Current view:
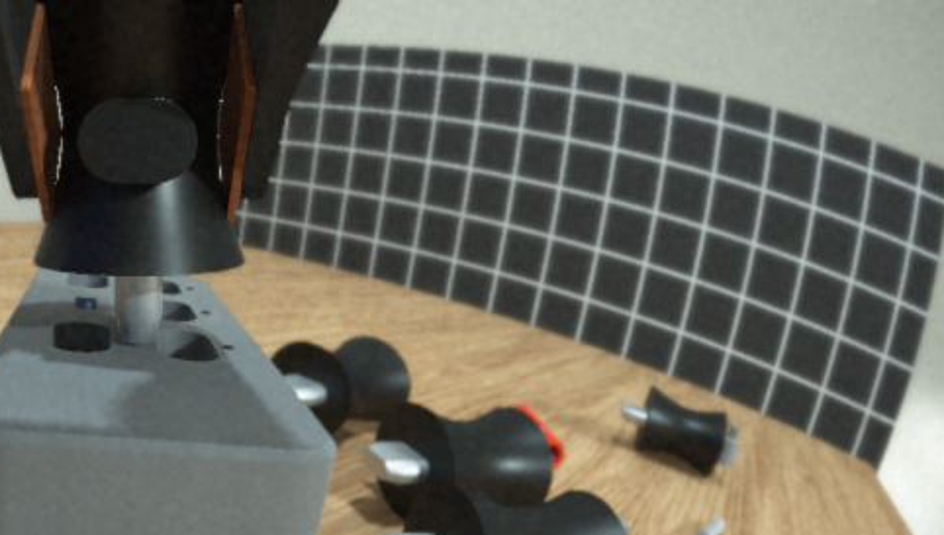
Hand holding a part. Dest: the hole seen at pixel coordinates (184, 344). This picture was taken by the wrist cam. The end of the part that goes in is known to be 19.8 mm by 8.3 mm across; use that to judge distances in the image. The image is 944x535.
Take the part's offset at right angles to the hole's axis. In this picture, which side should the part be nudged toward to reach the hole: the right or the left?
It should be nudged toward the right.
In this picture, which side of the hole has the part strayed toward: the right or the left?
It has strayed toward the left.
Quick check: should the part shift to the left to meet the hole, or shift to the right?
It should shift to the right.
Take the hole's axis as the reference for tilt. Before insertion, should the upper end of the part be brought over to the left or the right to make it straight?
right
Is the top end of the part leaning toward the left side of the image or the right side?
Left side
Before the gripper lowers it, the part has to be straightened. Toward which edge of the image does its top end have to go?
Right
